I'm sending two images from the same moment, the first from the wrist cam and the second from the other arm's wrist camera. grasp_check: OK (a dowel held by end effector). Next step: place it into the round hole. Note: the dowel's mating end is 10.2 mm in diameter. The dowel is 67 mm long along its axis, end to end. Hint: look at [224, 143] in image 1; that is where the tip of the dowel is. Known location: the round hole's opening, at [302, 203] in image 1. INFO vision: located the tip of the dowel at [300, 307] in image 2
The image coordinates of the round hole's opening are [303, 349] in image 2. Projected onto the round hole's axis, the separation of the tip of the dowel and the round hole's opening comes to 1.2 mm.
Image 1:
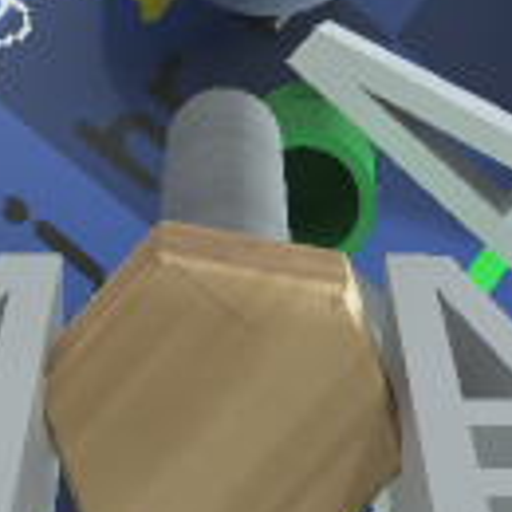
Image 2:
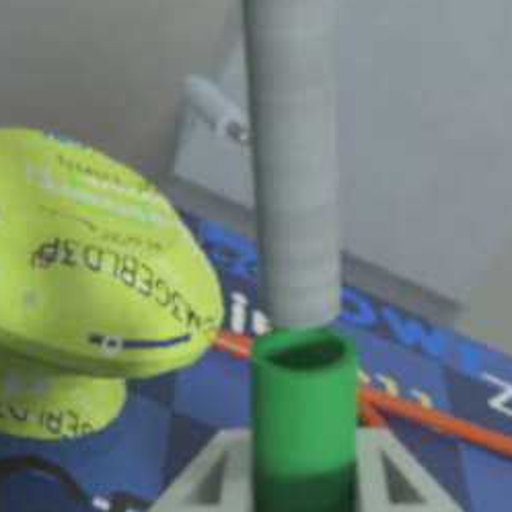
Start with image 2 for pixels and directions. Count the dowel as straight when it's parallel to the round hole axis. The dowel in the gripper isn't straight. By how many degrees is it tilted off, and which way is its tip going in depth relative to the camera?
5°, tip away from the camera

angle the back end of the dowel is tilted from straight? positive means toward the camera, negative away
+5°

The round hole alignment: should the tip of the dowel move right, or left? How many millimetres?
Right, 0.3 mm

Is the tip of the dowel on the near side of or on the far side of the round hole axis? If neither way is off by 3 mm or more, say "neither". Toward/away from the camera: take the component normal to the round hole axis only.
Far side

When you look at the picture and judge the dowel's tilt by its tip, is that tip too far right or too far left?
The tip is too far right.
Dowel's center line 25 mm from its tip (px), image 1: [223, 227]
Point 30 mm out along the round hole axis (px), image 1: [294, 283]
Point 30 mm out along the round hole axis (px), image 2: [301, 114]
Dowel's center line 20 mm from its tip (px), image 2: [294, 167]
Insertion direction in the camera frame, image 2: [0.01, 0.93, 0.38]
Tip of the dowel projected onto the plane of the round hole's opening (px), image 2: [300, 315]
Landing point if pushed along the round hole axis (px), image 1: [224, 140]

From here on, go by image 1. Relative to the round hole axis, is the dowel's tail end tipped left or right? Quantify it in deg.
Right, 3 degrees

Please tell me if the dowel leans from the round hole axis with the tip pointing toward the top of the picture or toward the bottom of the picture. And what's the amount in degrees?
Up, 5 degrees

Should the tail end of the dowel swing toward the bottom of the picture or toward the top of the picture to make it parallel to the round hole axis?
Up
